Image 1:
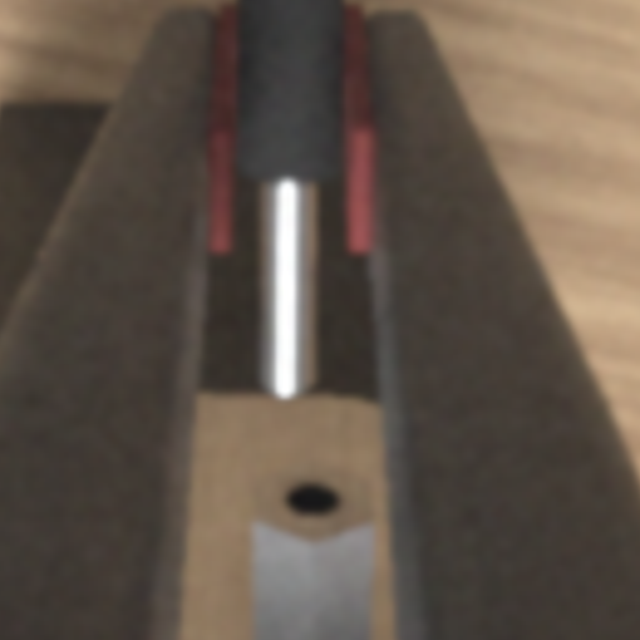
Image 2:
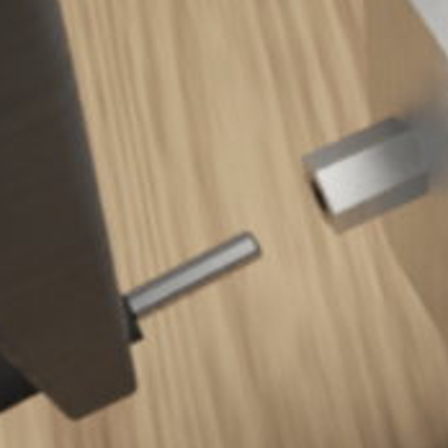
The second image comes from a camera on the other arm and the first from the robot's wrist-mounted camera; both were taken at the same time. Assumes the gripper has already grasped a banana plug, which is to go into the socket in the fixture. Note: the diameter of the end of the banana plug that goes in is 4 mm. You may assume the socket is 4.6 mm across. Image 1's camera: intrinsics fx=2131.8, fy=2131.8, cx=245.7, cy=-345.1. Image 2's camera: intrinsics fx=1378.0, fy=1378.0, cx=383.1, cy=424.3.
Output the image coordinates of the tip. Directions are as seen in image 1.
(286, 388)
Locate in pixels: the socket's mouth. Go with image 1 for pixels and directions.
(312, 500)
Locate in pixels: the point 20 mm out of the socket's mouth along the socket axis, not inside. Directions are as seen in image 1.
(314, 270)
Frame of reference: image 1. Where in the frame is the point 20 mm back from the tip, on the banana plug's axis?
(289, 140)
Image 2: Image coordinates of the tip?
(257, 242)
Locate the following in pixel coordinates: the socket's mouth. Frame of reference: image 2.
(319, 196)
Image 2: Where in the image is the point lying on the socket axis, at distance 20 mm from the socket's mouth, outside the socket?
(175, 262)
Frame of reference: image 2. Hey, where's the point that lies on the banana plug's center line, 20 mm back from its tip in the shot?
(114, 316)
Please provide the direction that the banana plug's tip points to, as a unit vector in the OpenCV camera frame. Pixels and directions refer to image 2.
[0.88, -0.47, 0.06]
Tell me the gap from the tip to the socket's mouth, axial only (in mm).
9.7 mm
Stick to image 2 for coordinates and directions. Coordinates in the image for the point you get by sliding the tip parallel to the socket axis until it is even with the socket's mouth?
(326, 210)
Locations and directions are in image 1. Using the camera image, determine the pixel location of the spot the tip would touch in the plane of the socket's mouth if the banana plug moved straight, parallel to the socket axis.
(286, 498)
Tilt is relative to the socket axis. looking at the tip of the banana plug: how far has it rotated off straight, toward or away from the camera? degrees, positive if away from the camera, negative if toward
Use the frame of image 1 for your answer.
-6°
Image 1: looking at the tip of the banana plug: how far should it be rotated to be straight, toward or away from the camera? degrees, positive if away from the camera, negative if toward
+6°
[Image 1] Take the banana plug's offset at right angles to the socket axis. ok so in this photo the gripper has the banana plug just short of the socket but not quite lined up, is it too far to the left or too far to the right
too far to the left
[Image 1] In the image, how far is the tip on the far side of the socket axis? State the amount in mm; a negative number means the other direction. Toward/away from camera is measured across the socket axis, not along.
0.2
